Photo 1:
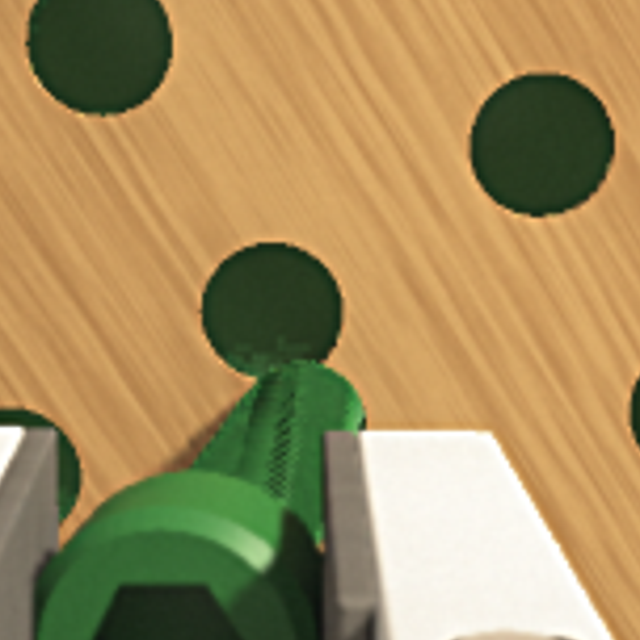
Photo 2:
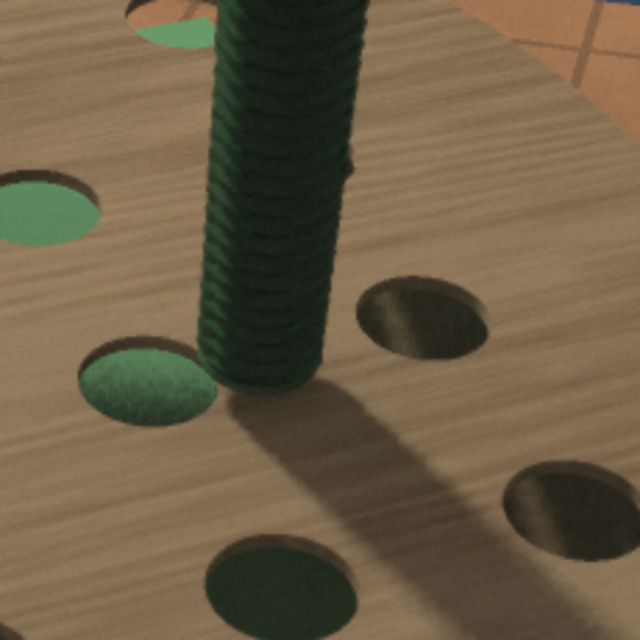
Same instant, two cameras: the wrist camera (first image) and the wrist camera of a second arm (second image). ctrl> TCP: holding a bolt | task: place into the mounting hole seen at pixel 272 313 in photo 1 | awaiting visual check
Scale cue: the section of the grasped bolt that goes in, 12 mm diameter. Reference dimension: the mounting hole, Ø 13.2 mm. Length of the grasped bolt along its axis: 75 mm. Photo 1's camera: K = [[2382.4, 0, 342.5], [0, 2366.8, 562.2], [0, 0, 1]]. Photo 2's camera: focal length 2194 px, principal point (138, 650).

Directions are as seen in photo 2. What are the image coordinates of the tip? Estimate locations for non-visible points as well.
(258, 353)
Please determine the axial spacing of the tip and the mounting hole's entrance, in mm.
2.7
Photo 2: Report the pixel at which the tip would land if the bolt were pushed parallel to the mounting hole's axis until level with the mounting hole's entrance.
(256, 375)
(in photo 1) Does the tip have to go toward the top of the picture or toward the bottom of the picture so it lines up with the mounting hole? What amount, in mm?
9.7 mm up
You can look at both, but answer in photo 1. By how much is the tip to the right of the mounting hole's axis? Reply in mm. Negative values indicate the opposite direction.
2.9
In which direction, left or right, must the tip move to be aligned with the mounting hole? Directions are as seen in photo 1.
Left
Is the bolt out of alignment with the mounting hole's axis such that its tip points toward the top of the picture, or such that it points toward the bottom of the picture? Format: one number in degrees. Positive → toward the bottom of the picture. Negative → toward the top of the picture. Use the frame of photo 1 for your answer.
0
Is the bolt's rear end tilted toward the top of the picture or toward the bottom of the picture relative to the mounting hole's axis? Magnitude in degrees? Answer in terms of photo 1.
0 deg
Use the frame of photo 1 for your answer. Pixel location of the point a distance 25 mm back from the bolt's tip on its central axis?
(270, 480)
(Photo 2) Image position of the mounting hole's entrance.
(148, 380)
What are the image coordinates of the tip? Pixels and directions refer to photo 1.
(304, 422)
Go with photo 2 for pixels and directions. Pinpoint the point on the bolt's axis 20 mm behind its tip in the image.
(275, 186)
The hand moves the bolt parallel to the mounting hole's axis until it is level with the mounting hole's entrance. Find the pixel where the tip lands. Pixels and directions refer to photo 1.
(304, 416)
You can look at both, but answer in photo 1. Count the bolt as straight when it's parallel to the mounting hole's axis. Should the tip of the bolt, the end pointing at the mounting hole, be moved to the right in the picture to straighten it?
No
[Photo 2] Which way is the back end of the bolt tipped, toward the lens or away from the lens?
Toward the lens
